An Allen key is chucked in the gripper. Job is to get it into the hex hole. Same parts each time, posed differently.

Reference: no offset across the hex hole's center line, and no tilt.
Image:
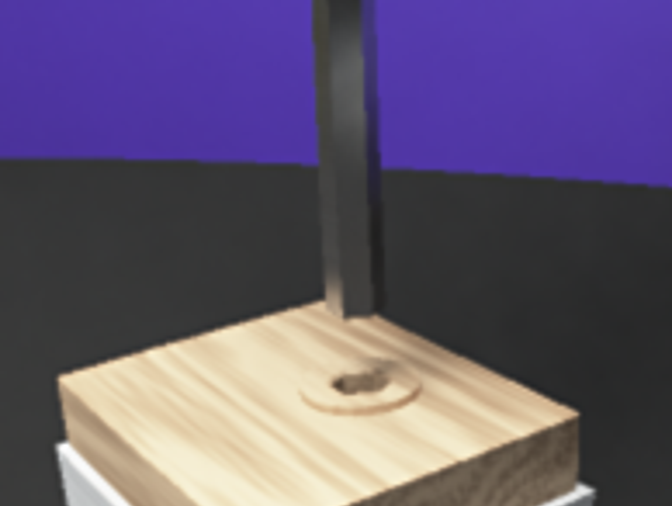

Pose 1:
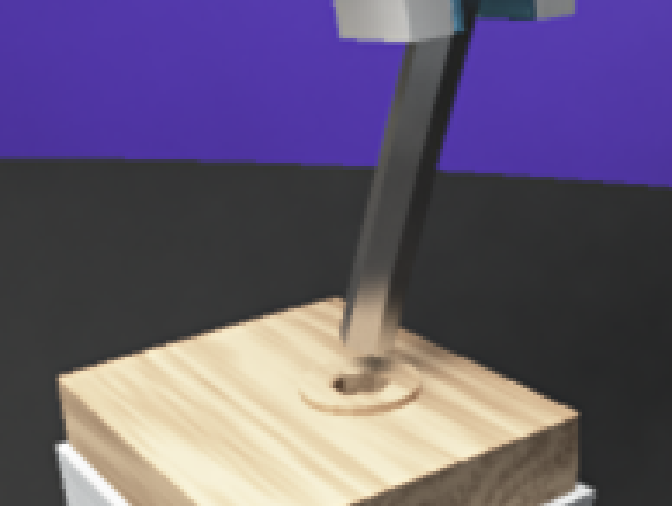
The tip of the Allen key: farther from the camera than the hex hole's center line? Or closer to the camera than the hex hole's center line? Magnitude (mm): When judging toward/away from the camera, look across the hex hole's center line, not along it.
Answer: 5.9 mm farther
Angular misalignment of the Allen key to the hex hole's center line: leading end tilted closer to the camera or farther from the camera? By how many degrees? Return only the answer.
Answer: 3° farther
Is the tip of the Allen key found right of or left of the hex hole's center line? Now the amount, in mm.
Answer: 1.1 mm right
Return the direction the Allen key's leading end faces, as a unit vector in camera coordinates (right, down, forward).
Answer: [-0.26, 0.86, 0.44]
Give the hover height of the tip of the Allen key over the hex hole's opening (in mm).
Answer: 3.7

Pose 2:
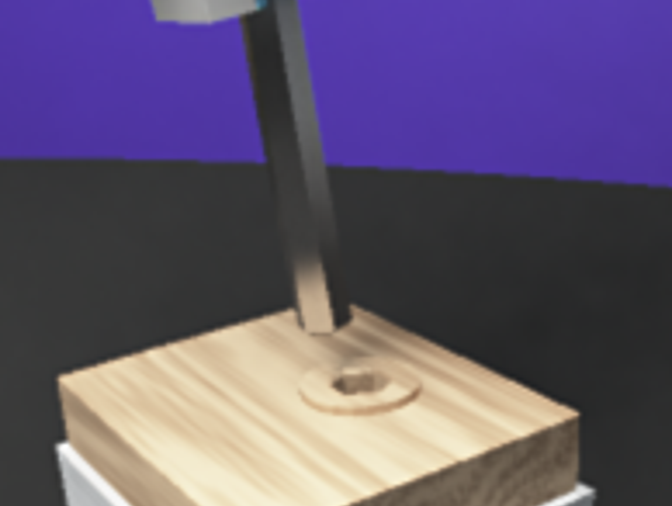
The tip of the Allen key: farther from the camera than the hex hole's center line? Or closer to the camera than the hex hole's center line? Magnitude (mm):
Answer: 6.3 mm farther
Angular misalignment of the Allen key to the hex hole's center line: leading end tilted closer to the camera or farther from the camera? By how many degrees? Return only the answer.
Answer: 2° farther
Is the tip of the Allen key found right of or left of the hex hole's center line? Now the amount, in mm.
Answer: 4.9 mm left
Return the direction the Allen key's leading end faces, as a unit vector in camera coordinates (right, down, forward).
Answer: [0.11, 0.87, 0.48]
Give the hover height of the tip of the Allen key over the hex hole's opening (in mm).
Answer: 7.3

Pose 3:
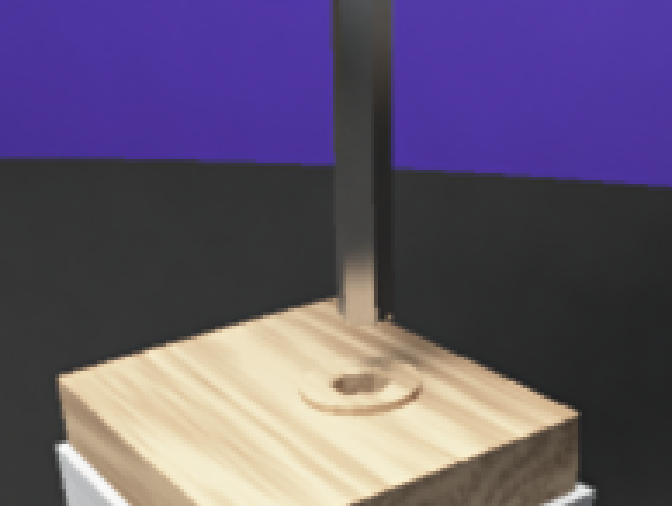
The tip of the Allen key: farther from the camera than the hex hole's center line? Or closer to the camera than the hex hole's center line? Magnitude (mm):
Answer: 5.4 mm farther
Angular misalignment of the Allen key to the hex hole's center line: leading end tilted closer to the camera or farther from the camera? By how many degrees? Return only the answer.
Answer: 2° farther
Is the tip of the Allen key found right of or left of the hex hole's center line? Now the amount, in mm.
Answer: 1.5 mm right
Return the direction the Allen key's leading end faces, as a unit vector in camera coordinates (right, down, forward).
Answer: [-0.03, 0.88, 0.47]
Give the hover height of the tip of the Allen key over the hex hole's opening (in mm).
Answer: 8.7

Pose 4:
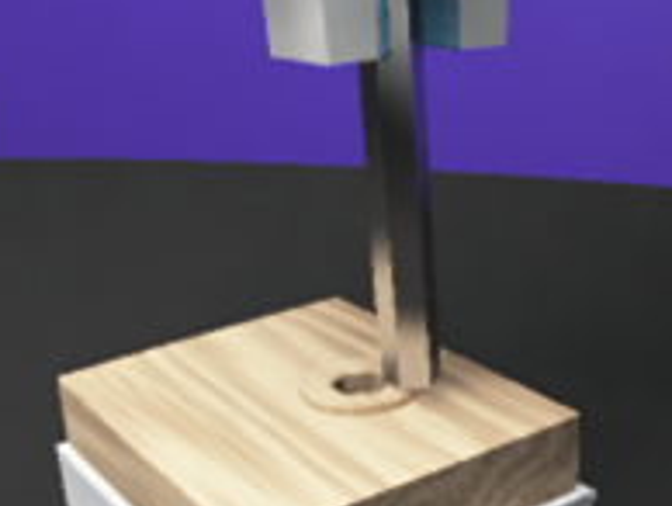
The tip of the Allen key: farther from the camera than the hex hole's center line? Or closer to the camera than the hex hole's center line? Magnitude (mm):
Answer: 1.9 mm closer
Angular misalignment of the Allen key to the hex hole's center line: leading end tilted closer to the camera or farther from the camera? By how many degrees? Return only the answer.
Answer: 5° farther
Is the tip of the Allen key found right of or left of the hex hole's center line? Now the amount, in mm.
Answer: 8.3 mm right
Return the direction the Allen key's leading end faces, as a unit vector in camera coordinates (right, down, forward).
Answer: [0.02, 0.85, 0.52]
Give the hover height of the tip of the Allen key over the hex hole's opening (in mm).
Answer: 0.5
